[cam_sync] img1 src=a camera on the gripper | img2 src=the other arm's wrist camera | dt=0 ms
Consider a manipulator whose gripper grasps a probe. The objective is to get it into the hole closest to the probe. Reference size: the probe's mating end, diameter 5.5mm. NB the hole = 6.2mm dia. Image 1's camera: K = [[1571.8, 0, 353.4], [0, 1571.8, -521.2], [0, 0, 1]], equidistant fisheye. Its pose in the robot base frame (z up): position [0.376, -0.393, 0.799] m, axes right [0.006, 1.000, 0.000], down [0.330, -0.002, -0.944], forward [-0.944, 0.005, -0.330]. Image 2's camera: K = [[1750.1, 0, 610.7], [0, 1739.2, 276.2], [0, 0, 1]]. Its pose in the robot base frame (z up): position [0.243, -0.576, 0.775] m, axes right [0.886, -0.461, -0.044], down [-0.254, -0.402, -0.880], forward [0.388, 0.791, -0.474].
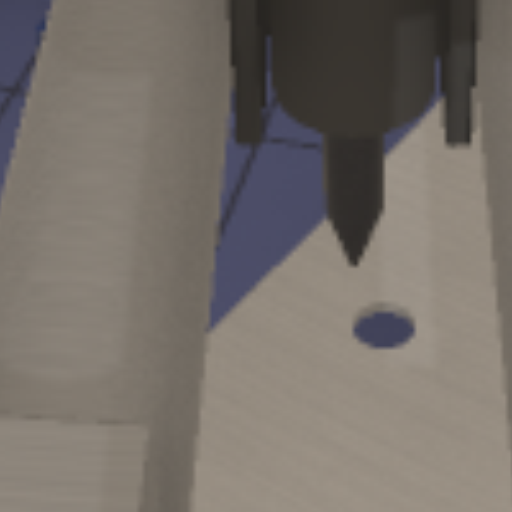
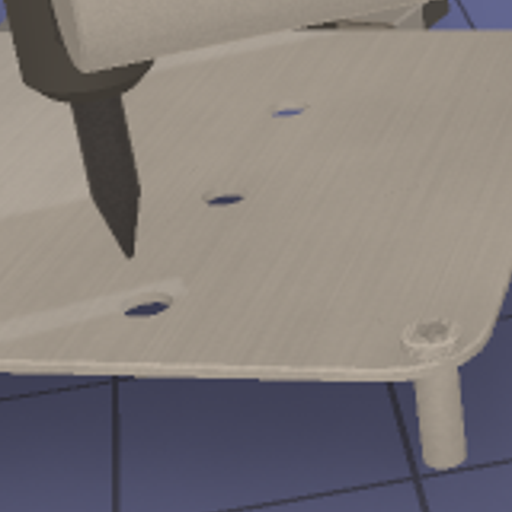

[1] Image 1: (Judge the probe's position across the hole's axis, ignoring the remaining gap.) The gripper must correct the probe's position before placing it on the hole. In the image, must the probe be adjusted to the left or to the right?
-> To the right
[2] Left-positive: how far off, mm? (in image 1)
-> 2.9 mm
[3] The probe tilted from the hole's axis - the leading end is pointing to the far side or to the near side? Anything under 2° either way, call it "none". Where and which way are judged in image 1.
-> none
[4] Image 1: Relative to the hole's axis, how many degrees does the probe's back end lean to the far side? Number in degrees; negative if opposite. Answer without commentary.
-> 1
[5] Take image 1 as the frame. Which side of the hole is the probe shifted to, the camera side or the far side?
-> The far side, 1.2 mm.
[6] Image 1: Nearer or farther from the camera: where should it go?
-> nearer
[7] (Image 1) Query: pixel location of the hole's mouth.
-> [384, 325]
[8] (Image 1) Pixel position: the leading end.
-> [354, 264]
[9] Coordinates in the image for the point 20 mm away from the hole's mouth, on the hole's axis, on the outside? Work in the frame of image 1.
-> [386, 186]
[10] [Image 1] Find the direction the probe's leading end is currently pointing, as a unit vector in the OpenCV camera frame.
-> [0.00, 0.95, 0.32]
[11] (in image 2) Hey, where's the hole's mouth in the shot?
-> [146, 304]
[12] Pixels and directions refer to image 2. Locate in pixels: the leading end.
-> [129, 256]
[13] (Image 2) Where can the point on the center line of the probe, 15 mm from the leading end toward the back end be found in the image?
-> [104, 137]
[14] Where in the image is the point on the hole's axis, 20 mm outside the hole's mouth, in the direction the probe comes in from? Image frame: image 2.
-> [115, 150]
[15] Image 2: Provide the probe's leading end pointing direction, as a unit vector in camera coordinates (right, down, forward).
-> [0.06, 0.88, 0.48]
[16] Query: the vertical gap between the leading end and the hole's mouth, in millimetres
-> 8.0
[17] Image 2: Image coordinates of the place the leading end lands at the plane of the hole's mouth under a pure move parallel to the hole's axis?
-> [141, 317]
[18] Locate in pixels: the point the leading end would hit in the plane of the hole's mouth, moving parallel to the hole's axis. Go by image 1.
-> [354, 316]
